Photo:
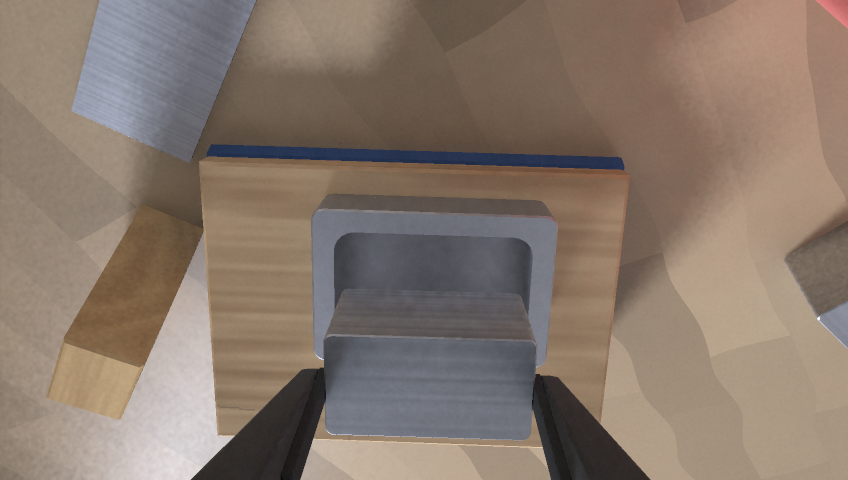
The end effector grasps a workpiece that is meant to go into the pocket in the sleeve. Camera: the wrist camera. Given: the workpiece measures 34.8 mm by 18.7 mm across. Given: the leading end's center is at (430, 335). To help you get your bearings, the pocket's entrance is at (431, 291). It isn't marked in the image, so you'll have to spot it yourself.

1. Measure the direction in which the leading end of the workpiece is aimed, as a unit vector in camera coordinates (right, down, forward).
[0.02, -0.29, 0.96]
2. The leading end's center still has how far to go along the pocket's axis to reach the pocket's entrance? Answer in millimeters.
9 mm
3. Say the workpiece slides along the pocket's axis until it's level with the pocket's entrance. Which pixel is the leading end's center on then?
(430, 317)
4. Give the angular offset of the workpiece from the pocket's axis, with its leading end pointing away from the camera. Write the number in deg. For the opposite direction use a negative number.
0
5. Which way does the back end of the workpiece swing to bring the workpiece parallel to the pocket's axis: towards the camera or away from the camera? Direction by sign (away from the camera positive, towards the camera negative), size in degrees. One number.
0
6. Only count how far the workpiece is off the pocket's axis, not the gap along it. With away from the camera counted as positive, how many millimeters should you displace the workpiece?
-6 mm
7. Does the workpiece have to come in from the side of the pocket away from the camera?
Yes
